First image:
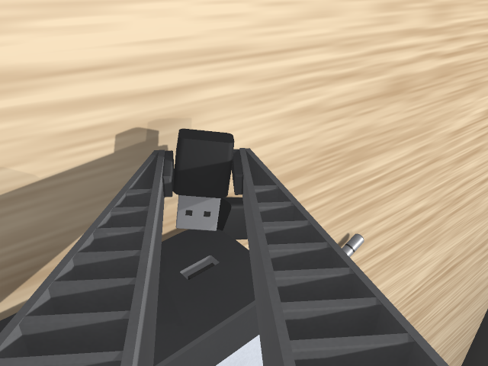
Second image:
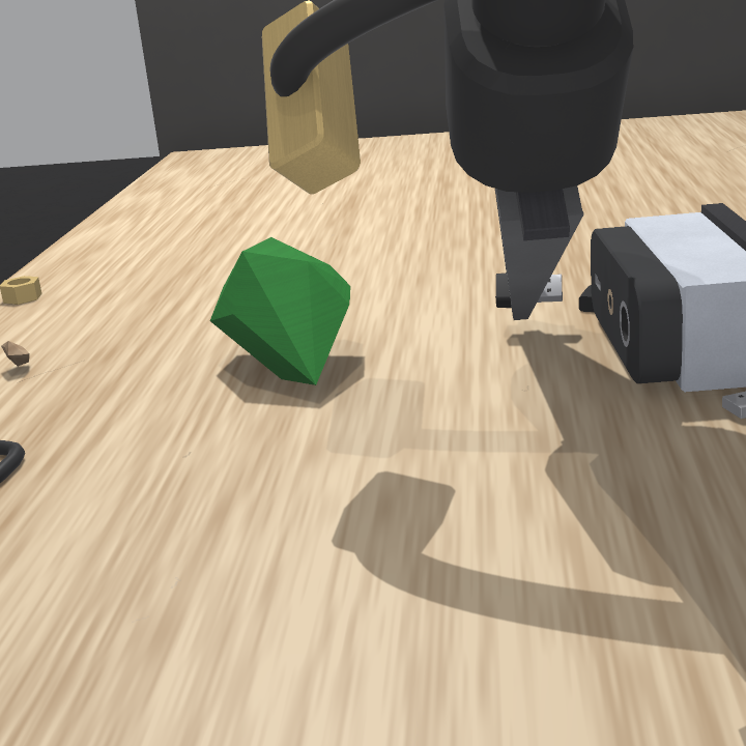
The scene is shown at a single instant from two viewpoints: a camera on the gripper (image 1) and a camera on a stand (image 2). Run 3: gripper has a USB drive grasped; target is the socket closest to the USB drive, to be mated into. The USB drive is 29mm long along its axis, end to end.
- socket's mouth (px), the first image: (199, 267)
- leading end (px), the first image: (196, 226)
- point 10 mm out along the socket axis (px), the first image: (198, 242)
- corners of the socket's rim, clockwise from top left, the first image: (179, 271), (210, 254), (219, 262), (188, 280)
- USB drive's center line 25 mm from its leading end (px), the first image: (204, 149)
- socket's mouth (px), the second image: (597, 282)
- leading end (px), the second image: (562, 287)
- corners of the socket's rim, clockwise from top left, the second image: (595, 273), (600, 281), (600, 291), (595, 283)
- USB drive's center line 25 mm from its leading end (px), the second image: (505, 290)
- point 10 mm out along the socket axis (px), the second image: (575, 284)
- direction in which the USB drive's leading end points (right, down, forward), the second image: [0.98, -0.03, -0.20]
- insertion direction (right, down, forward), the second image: [1.00, -0.08, -0.03]
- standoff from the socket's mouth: 1.59 cm
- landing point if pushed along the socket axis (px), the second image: (597, 284)
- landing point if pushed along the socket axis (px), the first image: (197, 265)
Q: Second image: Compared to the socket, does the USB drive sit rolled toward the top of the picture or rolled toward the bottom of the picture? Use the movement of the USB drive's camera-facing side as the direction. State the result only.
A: down
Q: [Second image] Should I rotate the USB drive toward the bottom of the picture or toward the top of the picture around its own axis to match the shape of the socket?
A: up
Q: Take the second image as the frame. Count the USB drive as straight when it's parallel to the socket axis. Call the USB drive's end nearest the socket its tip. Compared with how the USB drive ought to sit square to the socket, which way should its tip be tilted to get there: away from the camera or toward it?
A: Away from the camera
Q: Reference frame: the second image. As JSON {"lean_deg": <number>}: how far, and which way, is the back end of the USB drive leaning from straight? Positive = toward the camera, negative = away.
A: {"lean_deg": -10}
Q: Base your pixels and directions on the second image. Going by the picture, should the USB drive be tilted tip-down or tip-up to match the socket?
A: tip-up
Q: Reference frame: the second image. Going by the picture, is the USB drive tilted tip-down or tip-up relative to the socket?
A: tip-down
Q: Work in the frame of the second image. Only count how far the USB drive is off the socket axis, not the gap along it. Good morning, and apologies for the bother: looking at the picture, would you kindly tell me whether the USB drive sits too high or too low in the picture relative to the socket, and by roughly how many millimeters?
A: Too low, by 1.0 mm
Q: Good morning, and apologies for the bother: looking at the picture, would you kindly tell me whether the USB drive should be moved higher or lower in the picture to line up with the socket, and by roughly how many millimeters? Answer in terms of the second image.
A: Higher, by 1.0 mm
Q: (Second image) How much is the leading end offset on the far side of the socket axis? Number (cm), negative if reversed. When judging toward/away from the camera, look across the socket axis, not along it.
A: 0.03
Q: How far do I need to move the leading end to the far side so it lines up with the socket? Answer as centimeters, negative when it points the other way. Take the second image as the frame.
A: -0.03
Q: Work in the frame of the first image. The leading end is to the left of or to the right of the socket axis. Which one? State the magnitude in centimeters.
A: left, 0.06 cm
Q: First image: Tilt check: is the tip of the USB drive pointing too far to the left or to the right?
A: left
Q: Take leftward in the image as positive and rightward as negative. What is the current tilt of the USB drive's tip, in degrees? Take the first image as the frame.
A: 8°
